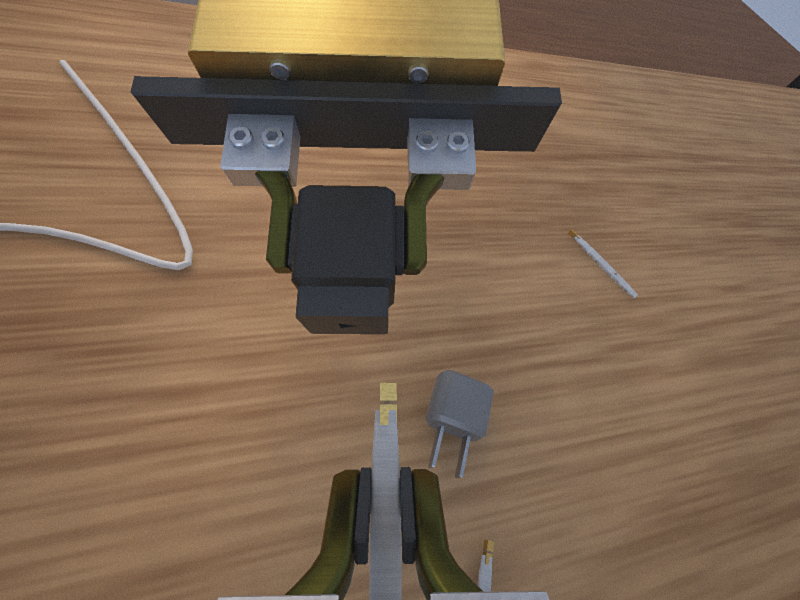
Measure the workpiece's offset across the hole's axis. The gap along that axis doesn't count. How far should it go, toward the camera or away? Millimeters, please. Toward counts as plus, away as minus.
-4 mm
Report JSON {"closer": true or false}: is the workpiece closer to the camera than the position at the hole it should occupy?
{"closer": true}
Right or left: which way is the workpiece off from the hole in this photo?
It's off to the right.
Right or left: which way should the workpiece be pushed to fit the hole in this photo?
It should be pushed to the left.
